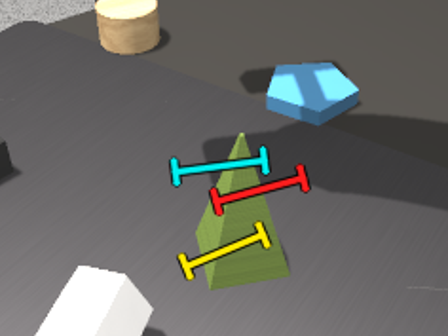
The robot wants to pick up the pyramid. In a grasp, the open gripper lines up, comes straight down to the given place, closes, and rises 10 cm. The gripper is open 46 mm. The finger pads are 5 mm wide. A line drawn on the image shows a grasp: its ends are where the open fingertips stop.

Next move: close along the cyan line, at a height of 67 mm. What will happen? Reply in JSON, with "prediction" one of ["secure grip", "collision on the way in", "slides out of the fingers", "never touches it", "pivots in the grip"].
{"prediction": "secure grip"}
